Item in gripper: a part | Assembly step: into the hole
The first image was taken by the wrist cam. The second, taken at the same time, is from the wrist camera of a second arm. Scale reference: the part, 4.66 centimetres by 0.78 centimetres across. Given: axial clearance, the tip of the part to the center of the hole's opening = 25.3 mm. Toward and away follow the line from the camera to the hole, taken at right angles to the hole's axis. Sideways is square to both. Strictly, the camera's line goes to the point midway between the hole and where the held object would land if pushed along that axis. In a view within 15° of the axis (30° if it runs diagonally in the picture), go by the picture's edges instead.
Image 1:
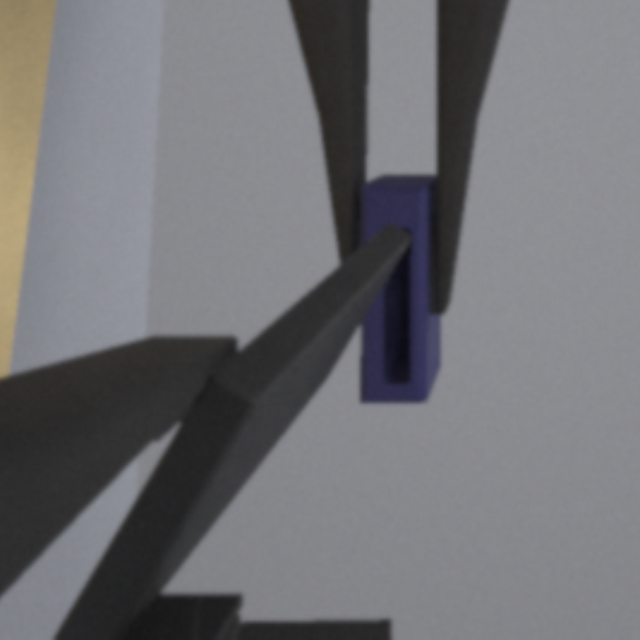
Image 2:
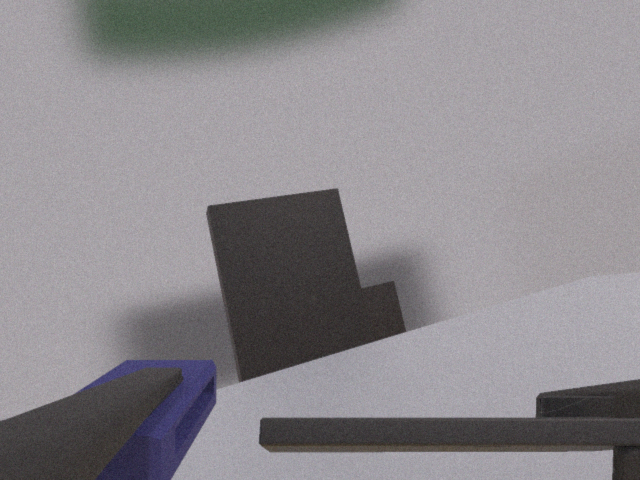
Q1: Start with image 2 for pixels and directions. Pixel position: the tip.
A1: (264, 437)

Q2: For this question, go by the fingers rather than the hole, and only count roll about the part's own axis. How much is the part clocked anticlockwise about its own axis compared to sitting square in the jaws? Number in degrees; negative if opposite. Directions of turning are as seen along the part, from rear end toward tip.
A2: -31.3

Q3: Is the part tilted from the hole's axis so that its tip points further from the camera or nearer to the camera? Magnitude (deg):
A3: 1.9° nearer

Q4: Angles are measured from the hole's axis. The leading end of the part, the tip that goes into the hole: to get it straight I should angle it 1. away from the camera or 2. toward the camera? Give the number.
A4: 1

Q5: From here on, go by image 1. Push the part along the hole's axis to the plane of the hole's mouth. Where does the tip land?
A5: (375, 282)

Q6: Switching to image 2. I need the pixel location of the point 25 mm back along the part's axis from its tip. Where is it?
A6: (336, 437)

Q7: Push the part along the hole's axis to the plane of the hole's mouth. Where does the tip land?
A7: (191, 437)

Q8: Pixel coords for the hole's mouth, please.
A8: (197, 408)

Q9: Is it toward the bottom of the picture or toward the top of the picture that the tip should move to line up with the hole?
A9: up

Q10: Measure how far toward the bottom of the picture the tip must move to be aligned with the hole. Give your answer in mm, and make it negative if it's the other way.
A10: -9

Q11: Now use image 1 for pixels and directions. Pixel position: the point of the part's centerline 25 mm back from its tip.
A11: (336, 324)

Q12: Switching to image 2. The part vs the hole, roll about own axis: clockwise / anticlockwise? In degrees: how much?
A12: 30.8° clockwise

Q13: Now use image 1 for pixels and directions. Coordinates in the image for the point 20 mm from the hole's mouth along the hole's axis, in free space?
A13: (386, 322)

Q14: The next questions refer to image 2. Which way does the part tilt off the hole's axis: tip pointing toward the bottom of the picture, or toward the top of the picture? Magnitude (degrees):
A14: 0.5° up

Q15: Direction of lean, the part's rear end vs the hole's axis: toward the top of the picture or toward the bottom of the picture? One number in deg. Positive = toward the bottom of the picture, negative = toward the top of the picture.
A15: 0.5

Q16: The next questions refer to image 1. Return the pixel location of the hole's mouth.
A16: (397, 306)

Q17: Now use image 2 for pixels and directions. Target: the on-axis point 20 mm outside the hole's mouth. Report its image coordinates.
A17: (252, 408)

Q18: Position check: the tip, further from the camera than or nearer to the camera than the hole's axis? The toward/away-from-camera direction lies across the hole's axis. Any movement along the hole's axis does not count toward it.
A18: nearer

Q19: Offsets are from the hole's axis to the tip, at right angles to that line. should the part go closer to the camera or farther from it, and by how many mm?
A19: farther from the camera, 4 mm

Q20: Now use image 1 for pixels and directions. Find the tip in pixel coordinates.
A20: (358, 300)

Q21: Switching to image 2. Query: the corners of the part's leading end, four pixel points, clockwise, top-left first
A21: (260, 419), (269, 432), (268, 450), (258, 443)

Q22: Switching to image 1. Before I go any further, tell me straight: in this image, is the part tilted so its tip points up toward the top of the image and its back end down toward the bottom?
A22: Yes

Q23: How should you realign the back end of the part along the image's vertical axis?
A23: Tilt it up
